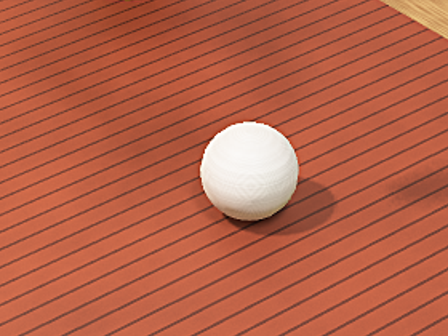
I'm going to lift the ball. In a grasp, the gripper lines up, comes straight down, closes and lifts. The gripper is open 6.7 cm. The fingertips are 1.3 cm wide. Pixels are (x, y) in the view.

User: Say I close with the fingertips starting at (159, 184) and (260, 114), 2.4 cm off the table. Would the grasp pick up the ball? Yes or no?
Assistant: No
